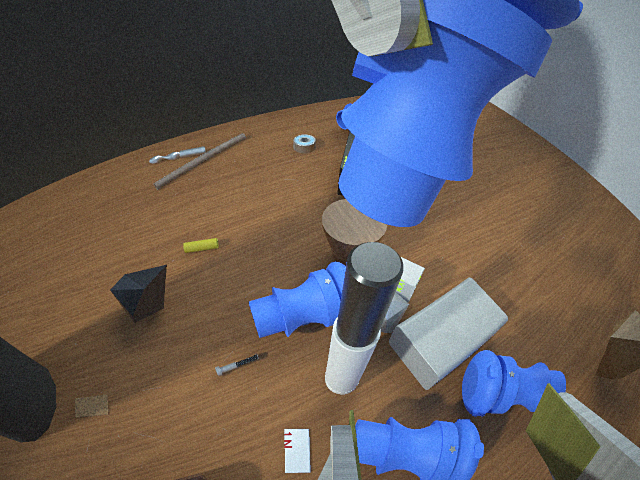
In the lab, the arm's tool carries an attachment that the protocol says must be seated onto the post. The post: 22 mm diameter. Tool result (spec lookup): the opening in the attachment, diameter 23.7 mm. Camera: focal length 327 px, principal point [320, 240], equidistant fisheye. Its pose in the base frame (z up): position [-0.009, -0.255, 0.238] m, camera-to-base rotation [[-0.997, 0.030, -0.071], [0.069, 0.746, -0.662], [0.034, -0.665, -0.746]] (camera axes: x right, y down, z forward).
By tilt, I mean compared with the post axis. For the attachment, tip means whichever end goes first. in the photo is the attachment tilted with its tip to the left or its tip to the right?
left

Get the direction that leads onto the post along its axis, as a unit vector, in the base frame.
[0.00, 0.00, -1.00]

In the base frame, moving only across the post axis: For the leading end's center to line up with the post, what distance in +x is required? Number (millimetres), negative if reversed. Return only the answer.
-3.4

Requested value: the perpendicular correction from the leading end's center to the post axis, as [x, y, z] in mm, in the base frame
[-3.4, -0.4, 0.0]

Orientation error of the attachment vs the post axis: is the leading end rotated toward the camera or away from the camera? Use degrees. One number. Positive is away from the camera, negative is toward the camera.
-10

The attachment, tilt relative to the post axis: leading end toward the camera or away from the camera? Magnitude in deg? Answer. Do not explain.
toward, 10 degrees

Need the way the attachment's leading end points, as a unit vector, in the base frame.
[0.25, 0.09, -0.96]

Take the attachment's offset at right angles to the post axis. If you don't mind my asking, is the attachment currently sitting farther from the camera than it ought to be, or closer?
closer

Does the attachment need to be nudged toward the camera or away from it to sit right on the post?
Away from it

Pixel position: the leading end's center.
[382, 196]

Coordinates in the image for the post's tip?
[376, 261]

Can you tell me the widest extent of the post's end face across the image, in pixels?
50 px

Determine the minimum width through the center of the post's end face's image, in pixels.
39 px

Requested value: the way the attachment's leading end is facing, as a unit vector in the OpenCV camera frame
[-0.27, 0.72, 0.64]

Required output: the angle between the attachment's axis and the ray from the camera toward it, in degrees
61 degrees

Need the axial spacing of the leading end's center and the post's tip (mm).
32.2 mm

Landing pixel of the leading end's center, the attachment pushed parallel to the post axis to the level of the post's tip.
[367, 262]

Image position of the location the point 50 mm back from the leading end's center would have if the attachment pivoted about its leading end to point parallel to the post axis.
[413, 28]
